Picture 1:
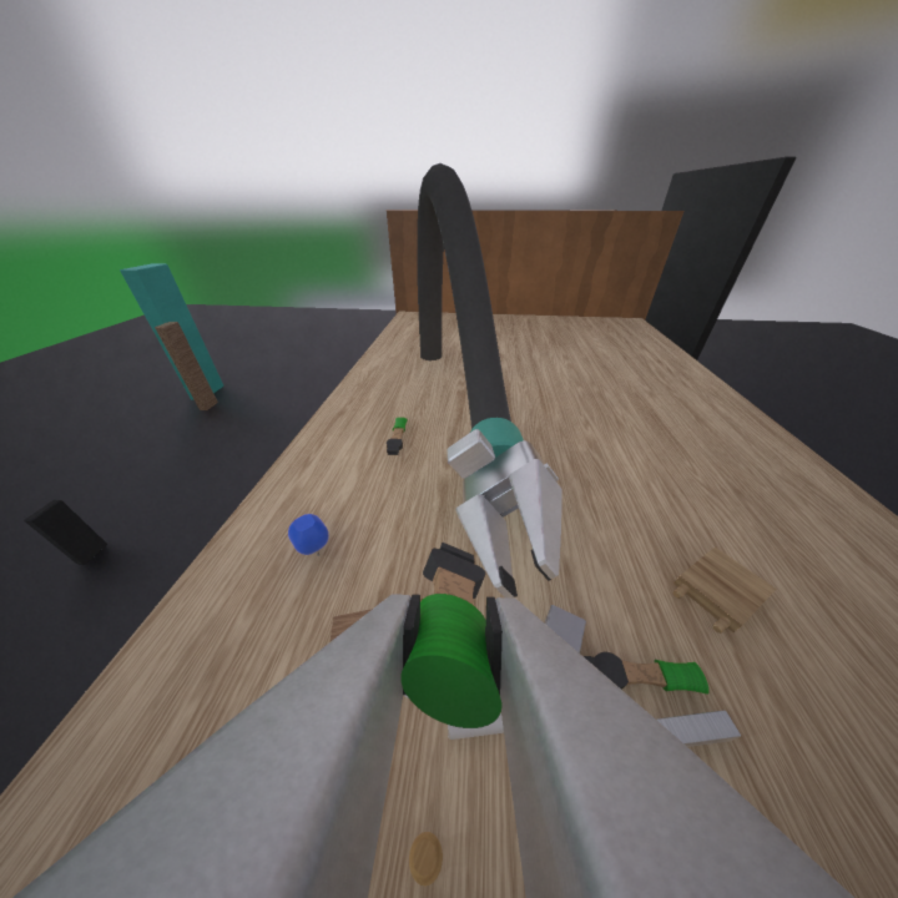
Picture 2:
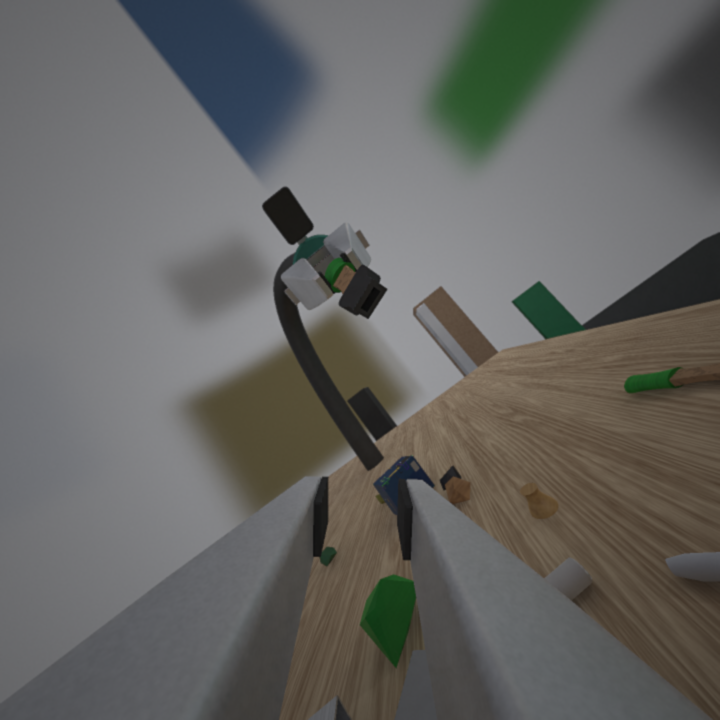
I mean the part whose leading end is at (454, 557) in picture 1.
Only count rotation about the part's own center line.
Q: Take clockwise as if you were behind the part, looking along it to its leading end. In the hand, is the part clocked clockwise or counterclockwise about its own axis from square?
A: Clockwise
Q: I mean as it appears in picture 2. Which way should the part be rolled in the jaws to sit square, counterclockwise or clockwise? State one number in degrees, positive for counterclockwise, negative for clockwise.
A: -21
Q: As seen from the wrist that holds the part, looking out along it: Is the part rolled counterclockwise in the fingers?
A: No
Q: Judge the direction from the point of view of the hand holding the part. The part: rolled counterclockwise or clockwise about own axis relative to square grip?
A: Clockwise
